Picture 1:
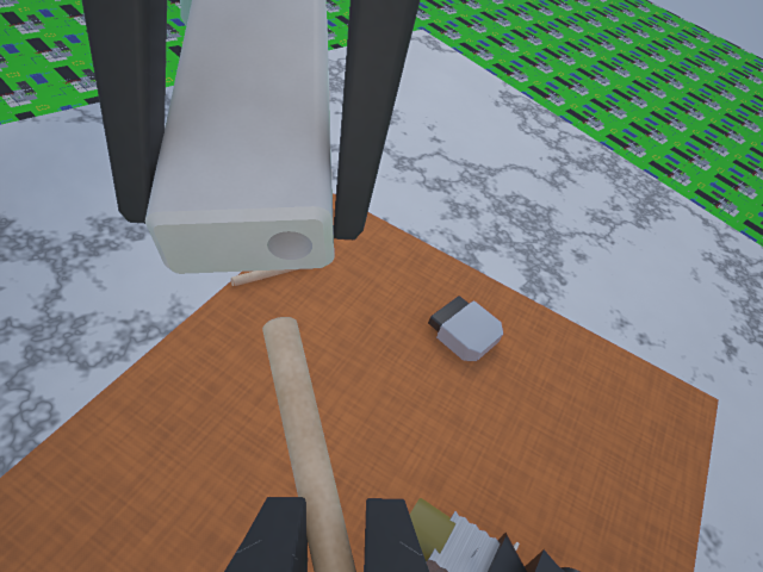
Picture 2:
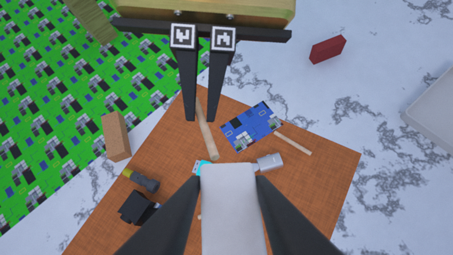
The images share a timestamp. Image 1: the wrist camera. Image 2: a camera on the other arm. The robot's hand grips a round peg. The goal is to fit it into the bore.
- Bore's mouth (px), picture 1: (290, 246)
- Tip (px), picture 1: (279, 323)
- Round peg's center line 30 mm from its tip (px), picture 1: (318, 496)
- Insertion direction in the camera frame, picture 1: [-0.07, -0.81, 0.58]
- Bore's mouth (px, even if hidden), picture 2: (212, 168)
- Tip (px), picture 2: (215, 158)
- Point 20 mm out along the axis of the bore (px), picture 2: (211, 139)
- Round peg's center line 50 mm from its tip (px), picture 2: (198, 108)
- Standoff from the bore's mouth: 10.8 mm
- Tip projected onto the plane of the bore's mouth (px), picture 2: (216, 173)
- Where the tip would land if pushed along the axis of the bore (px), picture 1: (281, 273)
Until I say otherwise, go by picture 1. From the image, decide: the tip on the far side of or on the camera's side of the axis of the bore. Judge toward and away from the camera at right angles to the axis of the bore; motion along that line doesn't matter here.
Far side
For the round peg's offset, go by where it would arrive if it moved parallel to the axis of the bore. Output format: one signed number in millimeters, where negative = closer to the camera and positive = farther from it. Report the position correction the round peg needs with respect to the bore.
-8.3
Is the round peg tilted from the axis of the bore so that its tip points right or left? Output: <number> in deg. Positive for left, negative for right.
13.3
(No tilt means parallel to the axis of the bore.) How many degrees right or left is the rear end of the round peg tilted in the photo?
13.3° right.
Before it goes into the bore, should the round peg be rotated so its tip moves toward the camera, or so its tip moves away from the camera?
It should be rotated so its tip moves away from the camera.
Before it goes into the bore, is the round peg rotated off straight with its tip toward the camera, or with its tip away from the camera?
It's rotated with its tip toward the camera.
